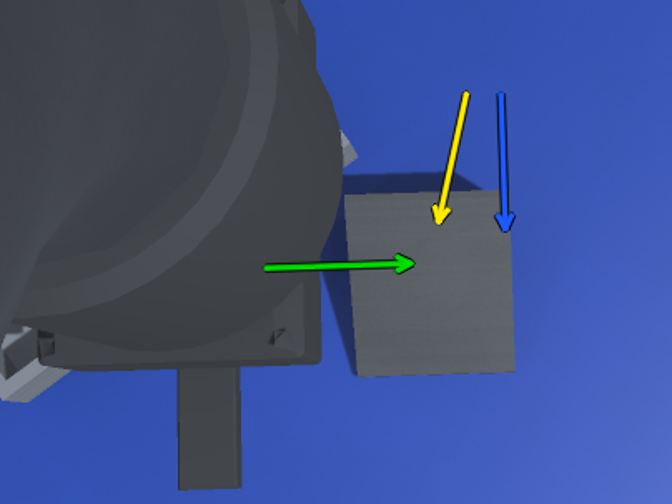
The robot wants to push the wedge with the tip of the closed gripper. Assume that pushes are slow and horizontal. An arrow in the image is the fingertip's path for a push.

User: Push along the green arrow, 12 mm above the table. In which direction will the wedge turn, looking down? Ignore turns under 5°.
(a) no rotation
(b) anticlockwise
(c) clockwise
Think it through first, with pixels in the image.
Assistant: The push goes from (266, 268) to (410, 263).
In the image, it goes mostly right.
The center of mass is at (432, 265).
The push's line passes through the center of mass.
Pushing right, through the center of mass, slides it with almost no turn.
Answer: a
